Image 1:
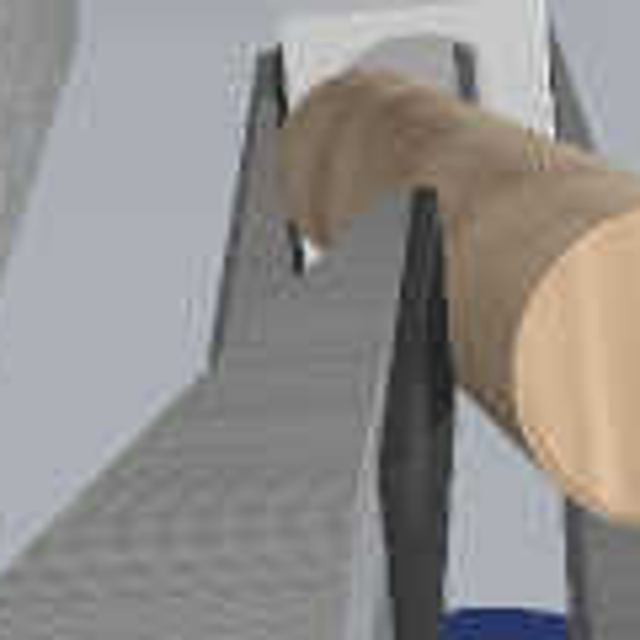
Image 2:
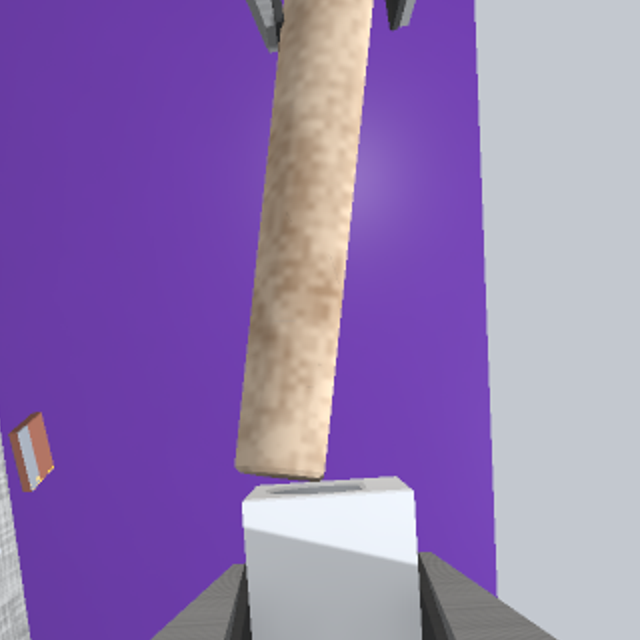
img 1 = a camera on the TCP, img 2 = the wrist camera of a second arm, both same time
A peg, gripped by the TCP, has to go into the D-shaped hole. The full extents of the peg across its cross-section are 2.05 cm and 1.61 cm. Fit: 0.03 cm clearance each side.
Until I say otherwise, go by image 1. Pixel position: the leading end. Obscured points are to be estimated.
(367, 163)

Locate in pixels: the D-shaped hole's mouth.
(423, 134)

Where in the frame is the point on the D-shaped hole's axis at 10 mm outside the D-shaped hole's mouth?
(428, 159)

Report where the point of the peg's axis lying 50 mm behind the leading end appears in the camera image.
(477, 236)

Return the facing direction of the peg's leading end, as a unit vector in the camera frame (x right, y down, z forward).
[-0.24, -0.05, 0.97]

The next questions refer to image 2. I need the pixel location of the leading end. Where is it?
(291, 477)

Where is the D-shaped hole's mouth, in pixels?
(326, 487)

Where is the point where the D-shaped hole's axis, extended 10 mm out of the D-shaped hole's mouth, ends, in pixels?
(323, 431)

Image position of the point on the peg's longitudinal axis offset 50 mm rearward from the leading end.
(319, 202)

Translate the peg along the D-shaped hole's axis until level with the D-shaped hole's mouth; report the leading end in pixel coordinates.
(292, 490)

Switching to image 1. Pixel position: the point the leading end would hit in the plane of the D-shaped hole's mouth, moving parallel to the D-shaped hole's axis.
(367, 157)

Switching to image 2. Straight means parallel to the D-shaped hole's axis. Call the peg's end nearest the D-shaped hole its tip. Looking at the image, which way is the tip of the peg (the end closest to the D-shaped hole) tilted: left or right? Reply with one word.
left

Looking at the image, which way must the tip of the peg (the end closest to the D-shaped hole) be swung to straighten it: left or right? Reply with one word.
right

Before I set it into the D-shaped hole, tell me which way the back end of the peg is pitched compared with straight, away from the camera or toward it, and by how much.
Away from the camera by 7°

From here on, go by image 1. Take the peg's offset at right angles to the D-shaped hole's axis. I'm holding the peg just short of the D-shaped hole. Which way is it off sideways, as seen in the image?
Left.
